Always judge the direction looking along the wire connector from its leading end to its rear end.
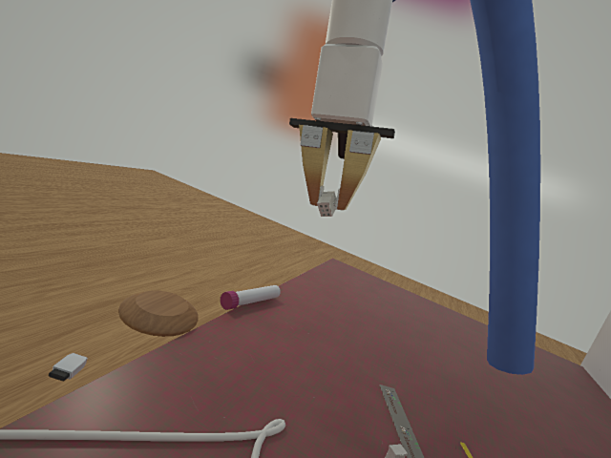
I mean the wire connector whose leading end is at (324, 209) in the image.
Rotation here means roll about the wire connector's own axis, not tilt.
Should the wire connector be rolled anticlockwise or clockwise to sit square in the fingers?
clockwise
